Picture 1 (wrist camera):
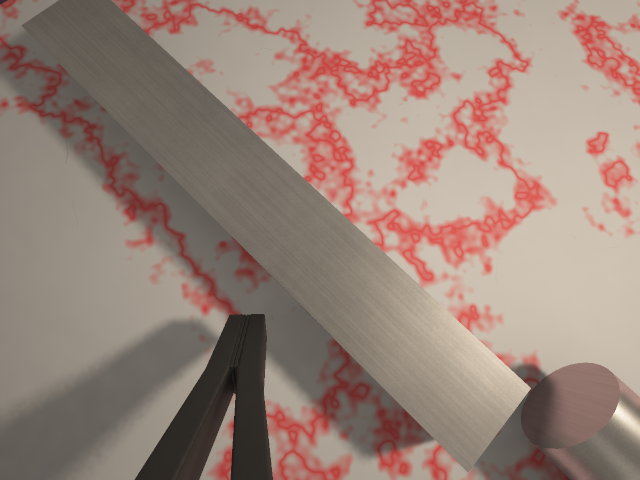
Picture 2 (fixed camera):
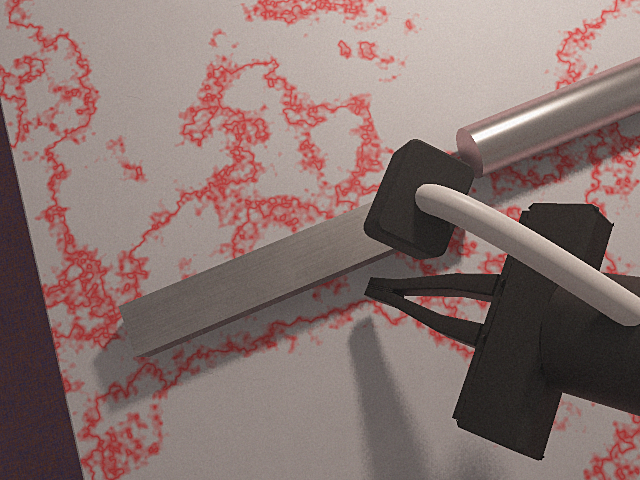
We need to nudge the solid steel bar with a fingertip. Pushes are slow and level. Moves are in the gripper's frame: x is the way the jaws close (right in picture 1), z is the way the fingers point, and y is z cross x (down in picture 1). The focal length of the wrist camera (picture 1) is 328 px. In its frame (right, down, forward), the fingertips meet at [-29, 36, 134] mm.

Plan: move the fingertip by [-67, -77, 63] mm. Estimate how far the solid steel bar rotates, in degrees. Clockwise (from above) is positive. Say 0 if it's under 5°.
0
